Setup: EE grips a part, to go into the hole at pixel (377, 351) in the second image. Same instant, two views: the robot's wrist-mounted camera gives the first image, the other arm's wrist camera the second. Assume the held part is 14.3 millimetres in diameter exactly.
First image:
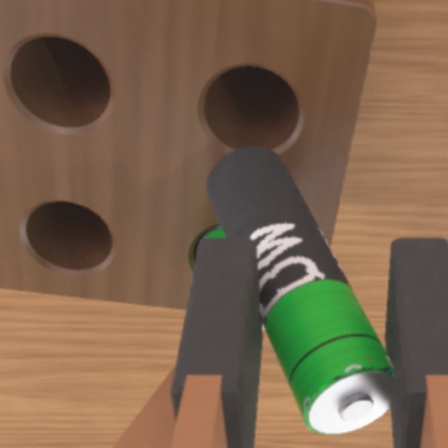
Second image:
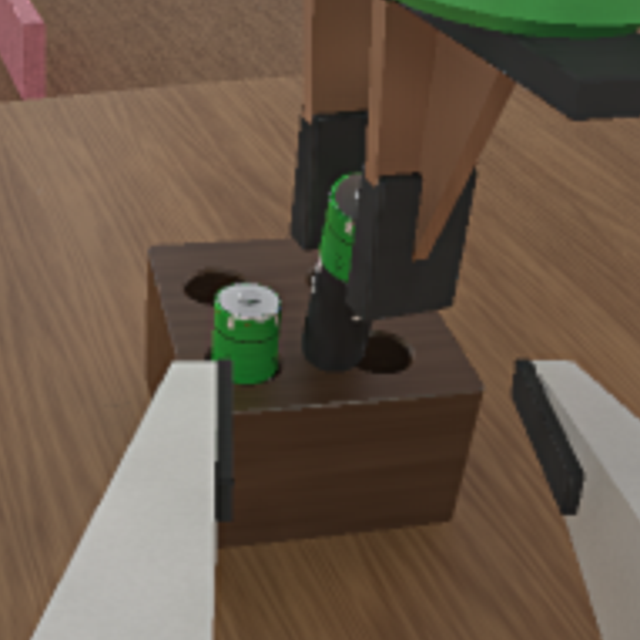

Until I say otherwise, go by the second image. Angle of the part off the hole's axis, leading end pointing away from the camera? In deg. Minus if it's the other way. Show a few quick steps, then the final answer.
If it were straight, the part would be seen about 56° from end-on
It's seen about 35° from end-on
Its tail end leans 56 - 35 = 21° toward the camera, so its leading end points away from the camera
Answer: 21
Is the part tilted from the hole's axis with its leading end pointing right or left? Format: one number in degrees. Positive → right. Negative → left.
-4
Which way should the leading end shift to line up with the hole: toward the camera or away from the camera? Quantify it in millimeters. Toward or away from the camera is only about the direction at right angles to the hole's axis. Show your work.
The second image: leading end at (332, 346), hole at (377, 351)
The first image: leading end at (246, 179), hole at (251, 113)
Let g be the gap along the axis, d the offset away from the second image's camera, and s the offset to the right in the second image
s ≈ -10.3 mm
In the second image it looks -0.6 mm out along the axis: 0.83 g + 0.56 d + 0.01 s = -0.6
In the first image it looks 0.7 mm across the axis (right is positive): -0.94 d + 0.34 s = 0.7
Solving: g = 2.4 mm, d = -4.5 mm
Answer: away, 4.5 mm
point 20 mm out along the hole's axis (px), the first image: (242, 178)
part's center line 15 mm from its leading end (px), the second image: (342, 307)
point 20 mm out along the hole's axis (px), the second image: (389, 275)
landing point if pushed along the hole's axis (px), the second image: (331, 355)
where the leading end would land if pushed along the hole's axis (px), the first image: (247, 171)
